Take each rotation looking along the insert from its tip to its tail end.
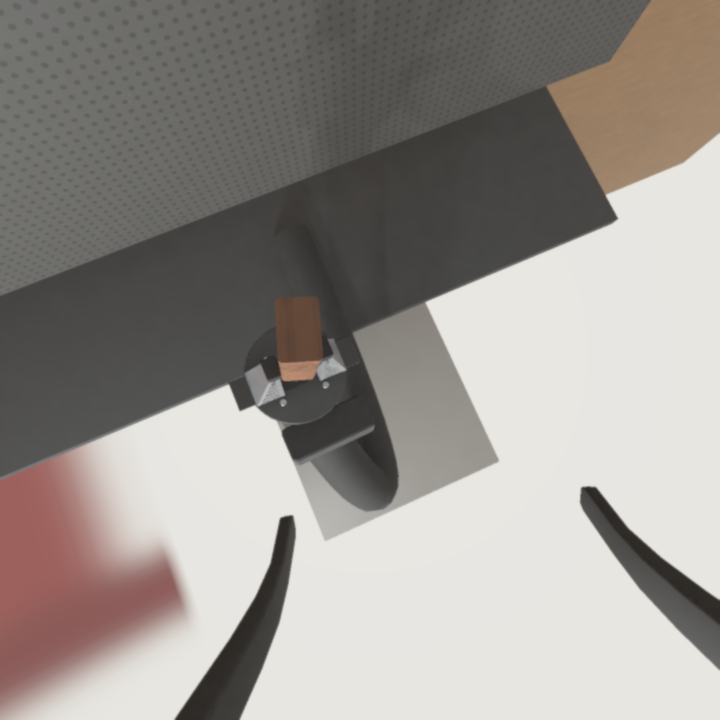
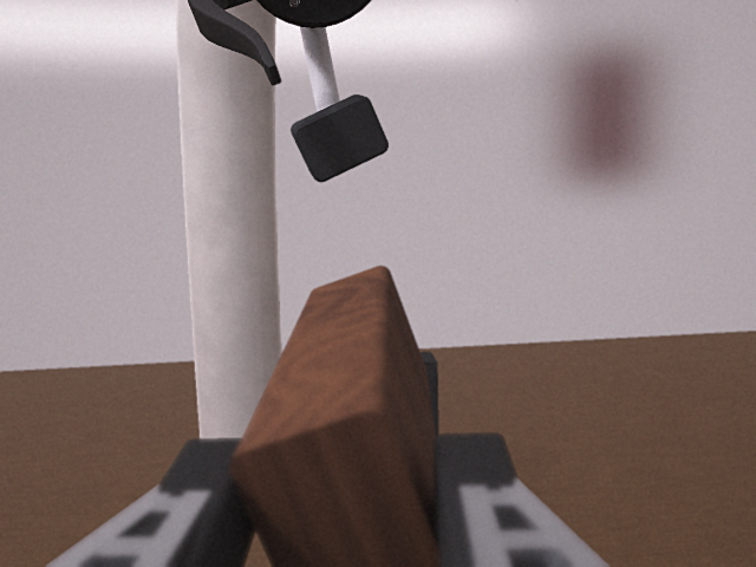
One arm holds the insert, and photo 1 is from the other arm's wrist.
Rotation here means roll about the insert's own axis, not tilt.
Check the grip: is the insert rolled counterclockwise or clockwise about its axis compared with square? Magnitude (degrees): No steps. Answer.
clockwise, 18 degrees
